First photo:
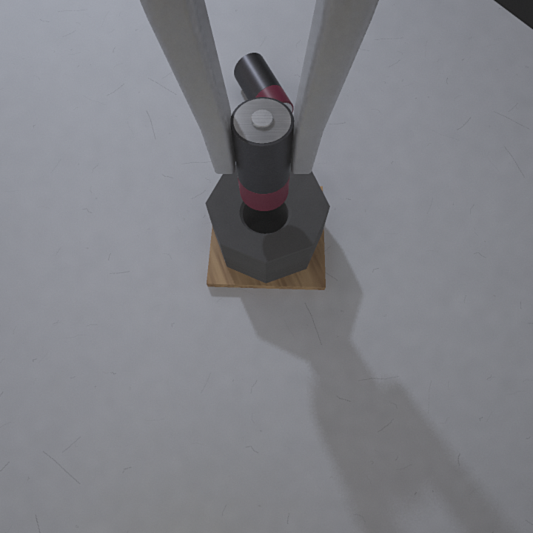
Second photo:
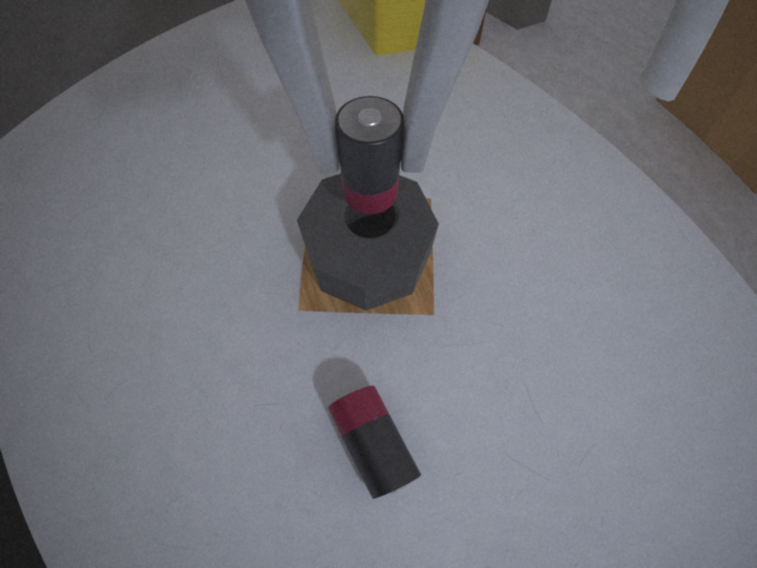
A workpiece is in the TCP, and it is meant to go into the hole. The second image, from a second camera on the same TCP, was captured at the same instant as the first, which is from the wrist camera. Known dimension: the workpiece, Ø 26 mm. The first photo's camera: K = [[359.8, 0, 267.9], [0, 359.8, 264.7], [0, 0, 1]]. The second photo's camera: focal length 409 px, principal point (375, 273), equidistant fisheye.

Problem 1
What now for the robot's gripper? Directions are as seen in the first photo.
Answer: It's lined up and straight, so guide it straight in.

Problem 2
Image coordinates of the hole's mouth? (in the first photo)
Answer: (265, 211)

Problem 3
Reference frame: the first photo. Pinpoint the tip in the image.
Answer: (264, 190)

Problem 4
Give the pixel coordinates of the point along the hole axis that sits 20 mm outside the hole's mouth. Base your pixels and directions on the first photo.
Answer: (265, 192)

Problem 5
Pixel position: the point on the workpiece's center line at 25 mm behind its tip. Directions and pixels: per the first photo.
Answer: (263, 160)

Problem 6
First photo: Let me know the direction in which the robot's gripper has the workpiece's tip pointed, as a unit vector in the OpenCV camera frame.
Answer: [0.01, 0.38, 0.93]

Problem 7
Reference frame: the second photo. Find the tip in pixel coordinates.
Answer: (370, 191)

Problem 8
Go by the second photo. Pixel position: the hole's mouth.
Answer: (369, 213)

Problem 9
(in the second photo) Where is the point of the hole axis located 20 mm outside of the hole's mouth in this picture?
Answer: (369, 192)

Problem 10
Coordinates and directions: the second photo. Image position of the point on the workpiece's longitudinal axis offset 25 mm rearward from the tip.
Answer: (370, 158)

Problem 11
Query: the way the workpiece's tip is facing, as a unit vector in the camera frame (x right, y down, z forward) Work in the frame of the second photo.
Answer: [-0.01, 0.38, 0.93]

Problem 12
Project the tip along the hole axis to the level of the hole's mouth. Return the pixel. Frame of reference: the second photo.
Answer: (370, 214)

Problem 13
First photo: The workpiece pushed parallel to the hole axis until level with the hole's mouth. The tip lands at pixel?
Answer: (264, 211)
